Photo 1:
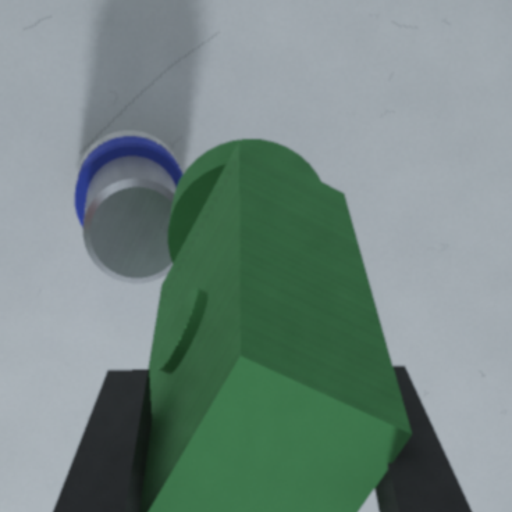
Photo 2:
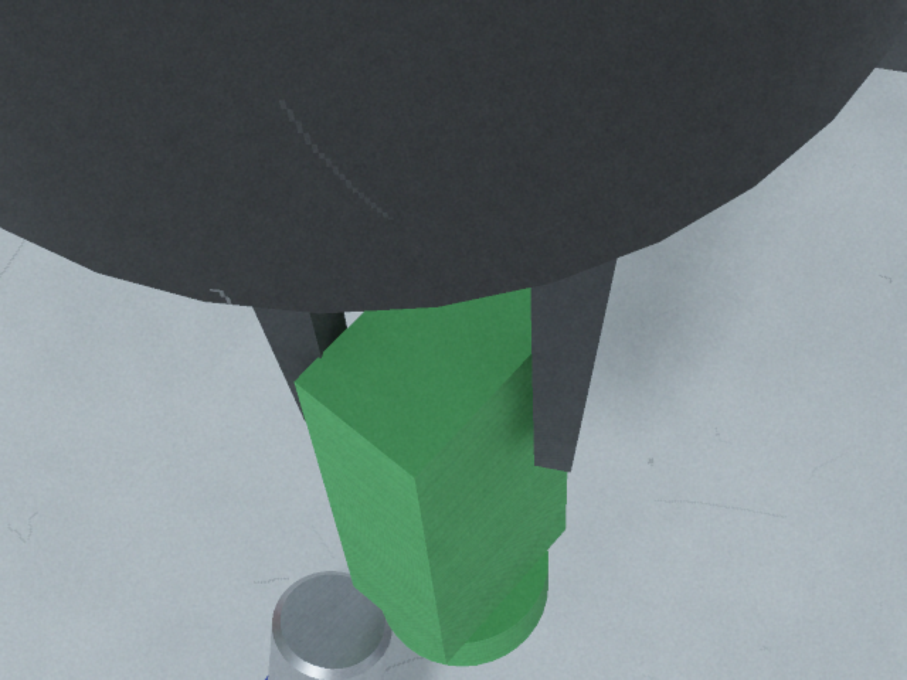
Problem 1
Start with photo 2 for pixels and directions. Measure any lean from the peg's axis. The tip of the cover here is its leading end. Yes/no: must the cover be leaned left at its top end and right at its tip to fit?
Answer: no
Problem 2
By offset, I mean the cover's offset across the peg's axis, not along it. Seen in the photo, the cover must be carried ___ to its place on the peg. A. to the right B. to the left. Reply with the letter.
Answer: B
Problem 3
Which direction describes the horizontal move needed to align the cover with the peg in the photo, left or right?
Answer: Left
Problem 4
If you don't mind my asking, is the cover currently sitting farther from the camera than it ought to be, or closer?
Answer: farther
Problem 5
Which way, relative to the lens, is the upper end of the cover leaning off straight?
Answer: Toward the lens
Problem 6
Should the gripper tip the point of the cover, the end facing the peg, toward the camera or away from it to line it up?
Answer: Toward the camera
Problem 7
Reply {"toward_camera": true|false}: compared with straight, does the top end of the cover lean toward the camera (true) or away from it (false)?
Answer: {"toward_camera": true}
